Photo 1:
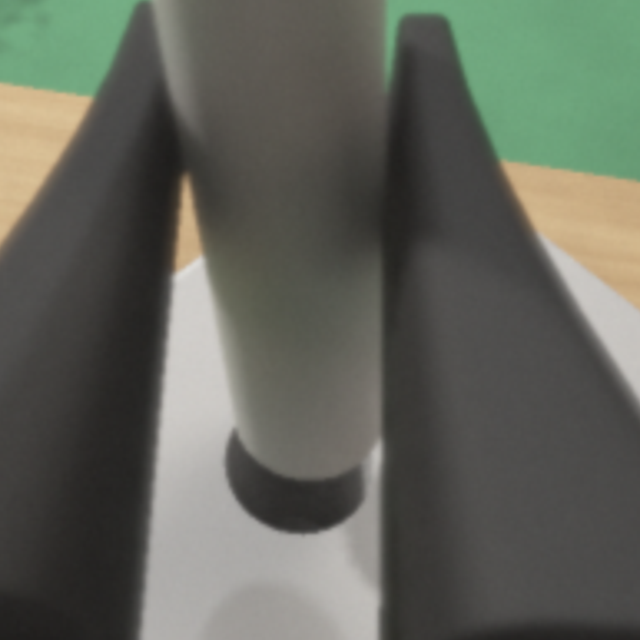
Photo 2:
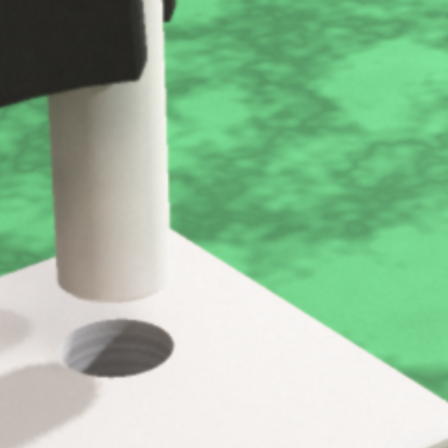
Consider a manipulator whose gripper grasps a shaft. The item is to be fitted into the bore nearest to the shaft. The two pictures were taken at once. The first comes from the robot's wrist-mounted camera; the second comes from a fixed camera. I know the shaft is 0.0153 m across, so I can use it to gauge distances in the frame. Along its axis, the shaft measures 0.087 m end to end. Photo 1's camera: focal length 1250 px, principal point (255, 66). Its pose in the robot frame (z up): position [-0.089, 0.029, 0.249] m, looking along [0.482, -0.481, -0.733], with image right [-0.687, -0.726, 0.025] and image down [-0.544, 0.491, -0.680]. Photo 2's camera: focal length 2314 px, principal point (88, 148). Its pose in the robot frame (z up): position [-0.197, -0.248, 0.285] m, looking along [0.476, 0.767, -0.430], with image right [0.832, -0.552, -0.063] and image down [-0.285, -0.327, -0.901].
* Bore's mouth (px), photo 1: (299, 460)
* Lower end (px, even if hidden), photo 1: (310, 409)
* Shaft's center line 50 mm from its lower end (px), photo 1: (276, 67)
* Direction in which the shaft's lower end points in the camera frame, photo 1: [0.08, 0.68, 0.73]
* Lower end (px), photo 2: (114, 282)
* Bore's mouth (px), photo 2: (116, 347)
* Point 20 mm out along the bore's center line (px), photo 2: (108, 218)
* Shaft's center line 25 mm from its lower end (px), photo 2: (106, 106)
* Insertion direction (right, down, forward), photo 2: [0.06, 0.90, 0.43]
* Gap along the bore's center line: 11 mm
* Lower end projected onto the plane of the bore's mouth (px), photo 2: (118, 350)
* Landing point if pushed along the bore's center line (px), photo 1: (305, 457)

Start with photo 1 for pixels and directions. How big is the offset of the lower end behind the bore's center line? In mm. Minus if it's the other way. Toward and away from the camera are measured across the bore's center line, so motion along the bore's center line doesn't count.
0

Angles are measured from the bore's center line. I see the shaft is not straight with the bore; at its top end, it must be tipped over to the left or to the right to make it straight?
It must be tipped to the right.

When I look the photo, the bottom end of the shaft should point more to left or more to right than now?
left
